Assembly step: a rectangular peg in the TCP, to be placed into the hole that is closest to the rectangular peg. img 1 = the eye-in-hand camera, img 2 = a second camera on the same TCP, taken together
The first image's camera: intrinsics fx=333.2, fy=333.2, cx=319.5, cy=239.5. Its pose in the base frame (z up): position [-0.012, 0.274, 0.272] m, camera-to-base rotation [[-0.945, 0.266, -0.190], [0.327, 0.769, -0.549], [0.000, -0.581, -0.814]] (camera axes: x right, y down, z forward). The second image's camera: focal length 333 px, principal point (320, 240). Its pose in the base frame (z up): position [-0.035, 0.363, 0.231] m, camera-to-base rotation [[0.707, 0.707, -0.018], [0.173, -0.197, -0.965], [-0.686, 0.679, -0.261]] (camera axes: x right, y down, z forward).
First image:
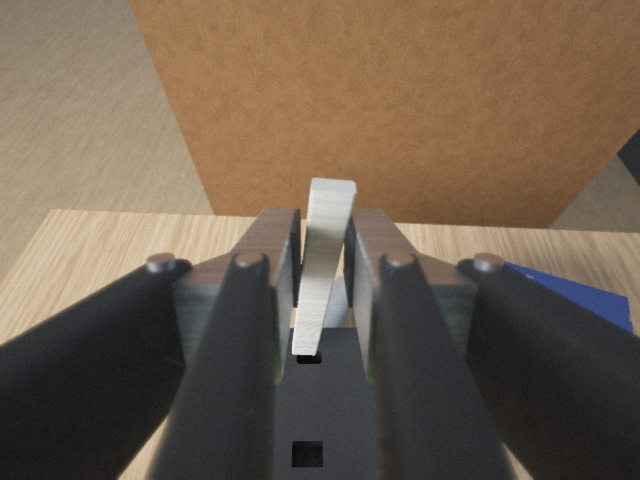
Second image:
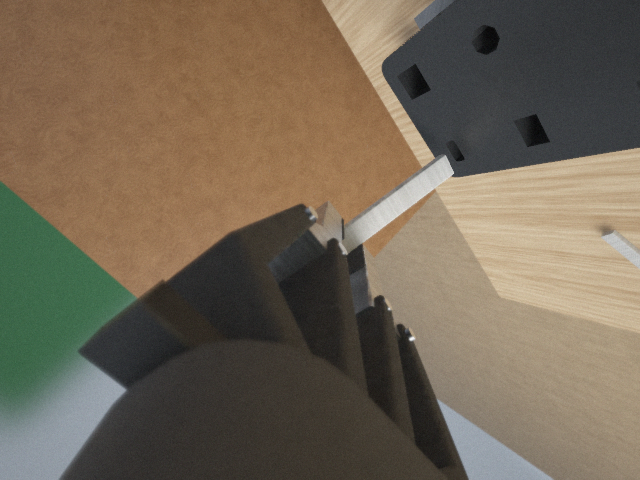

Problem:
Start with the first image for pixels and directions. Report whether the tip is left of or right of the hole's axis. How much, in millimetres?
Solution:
1.9 mm left
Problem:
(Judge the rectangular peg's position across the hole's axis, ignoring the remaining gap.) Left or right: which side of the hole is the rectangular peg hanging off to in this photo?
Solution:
left
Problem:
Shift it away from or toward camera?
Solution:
Toward
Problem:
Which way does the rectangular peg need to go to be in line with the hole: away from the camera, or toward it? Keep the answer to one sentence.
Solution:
It needs to go toward the camera.
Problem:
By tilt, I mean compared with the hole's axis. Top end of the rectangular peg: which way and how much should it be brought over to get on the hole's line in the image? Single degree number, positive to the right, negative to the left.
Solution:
-7°
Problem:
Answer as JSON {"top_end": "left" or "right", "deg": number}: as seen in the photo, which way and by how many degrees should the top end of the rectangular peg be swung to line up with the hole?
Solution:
{"top_end": "left", "deg": 7}
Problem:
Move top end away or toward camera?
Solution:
toward
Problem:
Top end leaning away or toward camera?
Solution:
away
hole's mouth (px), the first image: (309, 357)
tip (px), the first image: (304, 349)
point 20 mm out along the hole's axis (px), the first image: (308, 342)
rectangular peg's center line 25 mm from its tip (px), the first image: (309, 321)
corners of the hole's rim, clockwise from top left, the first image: (296, 350), (321, 350), (322, 363), (296, 363)
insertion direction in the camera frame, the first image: [0.00, 0.58, 0.81]
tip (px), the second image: (446, 164)
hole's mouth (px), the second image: (455, 151)
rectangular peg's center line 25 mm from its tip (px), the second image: (407, 193)
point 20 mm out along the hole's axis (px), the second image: (429, 177)
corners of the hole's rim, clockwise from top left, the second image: (444, 142), (453, 139), (465, 159), (456, 162)
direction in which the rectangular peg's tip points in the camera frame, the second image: [0.79, -0.58, 0.18]
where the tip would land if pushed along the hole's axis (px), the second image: (455, 155)
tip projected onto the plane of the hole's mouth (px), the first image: (304, 354)
